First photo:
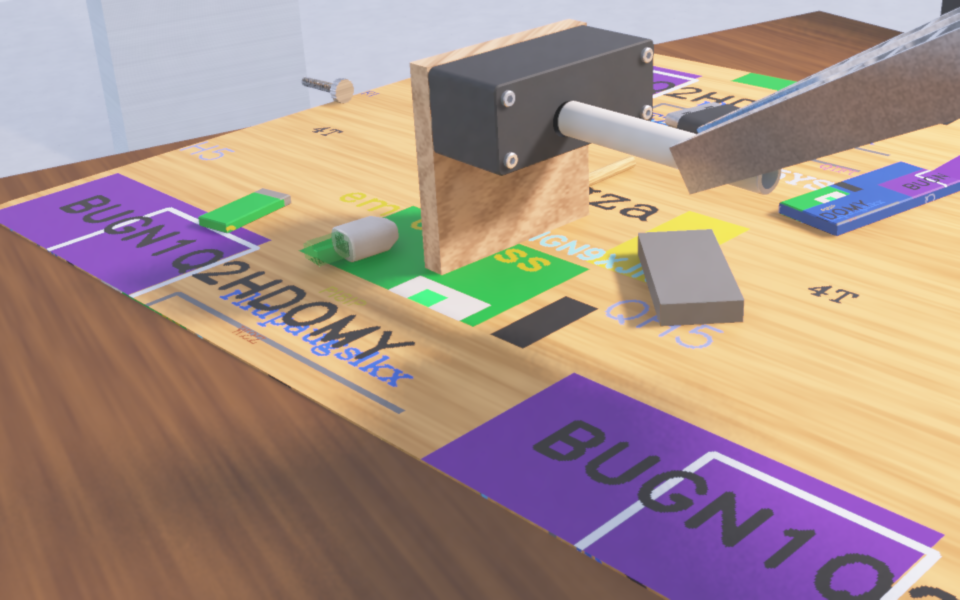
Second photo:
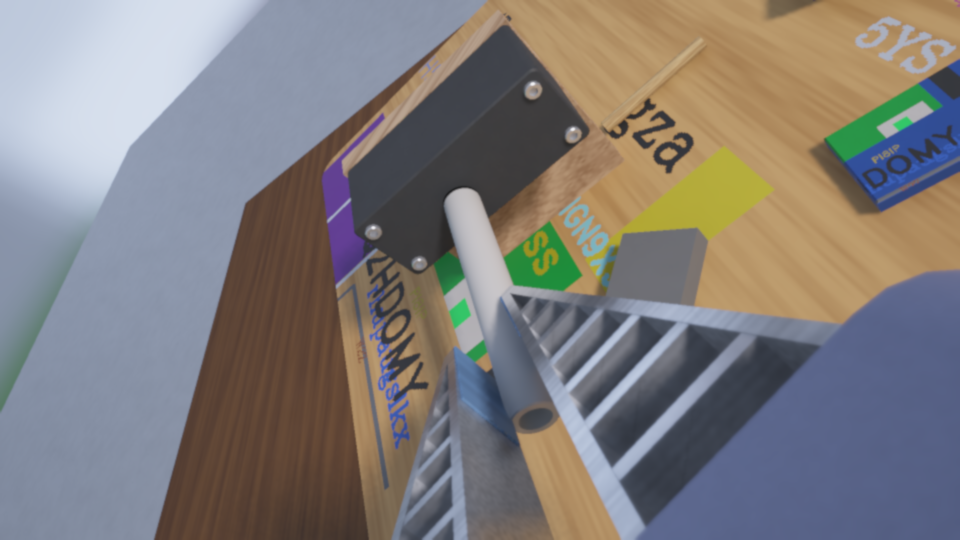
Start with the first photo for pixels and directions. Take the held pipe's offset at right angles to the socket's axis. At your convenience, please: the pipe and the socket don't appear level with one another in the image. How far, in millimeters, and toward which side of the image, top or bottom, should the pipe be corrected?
Toward the bottom, 1 mm
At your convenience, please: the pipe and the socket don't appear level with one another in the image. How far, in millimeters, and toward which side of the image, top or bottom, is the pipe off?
Toward the top, 1 mm
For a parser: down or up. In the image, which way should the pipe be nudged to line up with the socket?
down
